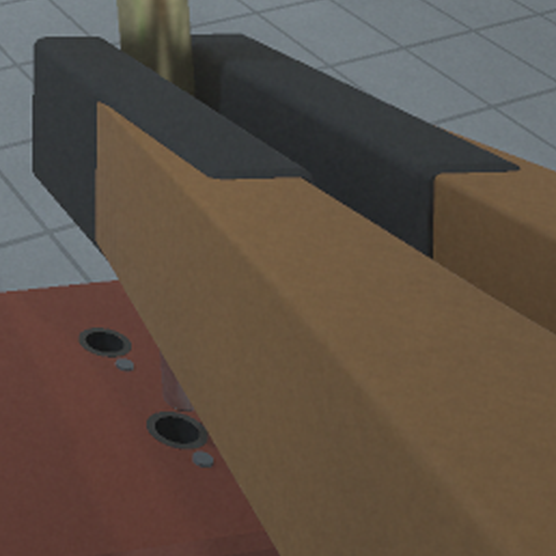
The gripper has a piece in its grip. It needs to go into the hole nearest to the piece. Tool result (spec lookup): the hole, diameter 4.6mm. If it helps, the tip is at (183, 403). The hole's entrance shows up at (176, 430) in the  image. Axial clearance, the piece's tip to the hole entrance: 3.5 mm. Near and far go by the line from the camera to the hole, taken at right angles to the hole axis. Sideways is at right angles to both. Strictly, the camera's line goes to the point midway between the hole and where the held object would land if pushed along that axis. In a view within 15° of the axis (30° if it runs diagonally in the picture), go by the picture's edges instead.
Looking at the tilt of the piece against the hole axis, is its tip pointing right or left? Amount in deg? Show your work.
Tip at (183, 403)
30 mm back along its center line: (162, 136)
If it were straight, that would be at (190, 134)
The difference has a component of 28.0 px left
At about 10.28 px/mm, that's 28.0 / 10.28 = 2.7 mm
Its tail end leans asin(2.7 / 30) = 5° that way, so its tip points right
So: 5 degrees right
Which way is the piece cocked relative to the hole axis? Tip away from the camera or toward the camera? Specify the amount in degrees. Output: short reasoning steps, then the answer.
If it were straight, the piece would be seen about 58° from end-on
It's seen about 56° from end-on
Its tail end leans 58 - 56 = 2° toward the camera, so its tip points away from the camera
So: 2 degrees away
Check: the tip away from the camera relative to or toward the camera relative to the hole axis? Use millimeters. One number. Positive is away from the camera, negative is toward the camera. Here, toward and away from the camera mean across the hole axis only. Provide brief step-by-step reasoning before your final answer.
Tip at (183, 403), hole at (176, 430)
Gap along the axis ≈ 3.5 mm
Pushed straight in, it lands at (182, 434)
Its miss has a component of 2.7 px toward the camera
Scale that way ≈ 5.67 px/mm
Offset = 2.7 / 5.67 = 0.5 mm
So: -0.5
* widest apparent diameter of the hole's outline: 46 px
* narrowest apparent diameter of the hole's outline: 25 px
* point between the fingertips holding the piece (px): (139, 105)
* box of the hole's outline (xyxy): [154, 416, 199, 444]
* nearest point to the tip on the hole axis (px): (177, 399)
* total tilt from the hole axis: 6 degrees
